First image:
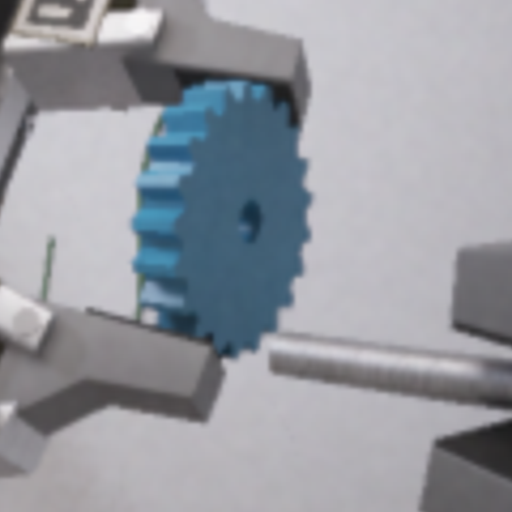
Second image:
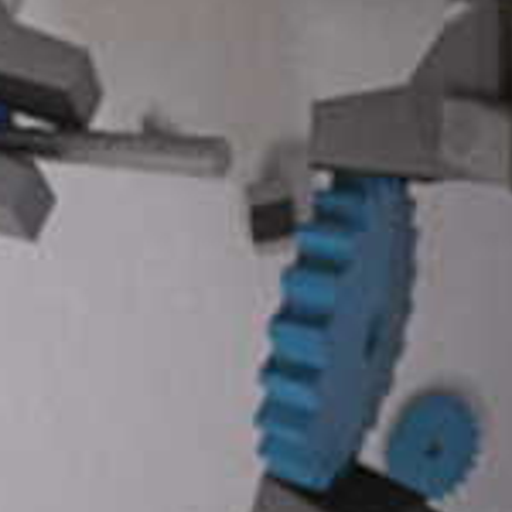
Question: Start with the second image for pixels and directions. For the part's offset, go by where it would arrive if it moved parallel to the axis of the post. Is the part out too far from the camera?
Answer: Yes
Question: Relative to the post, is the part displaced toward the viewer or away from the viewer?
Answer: Away from the viewer
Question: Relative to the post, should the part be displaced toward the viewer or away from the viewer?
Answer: Toward the viewer
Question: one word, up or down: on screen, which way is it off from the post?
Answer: down
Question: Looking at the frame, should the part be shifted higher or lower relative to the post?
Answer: Higher
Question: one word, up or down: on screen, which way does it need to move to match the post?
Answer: up
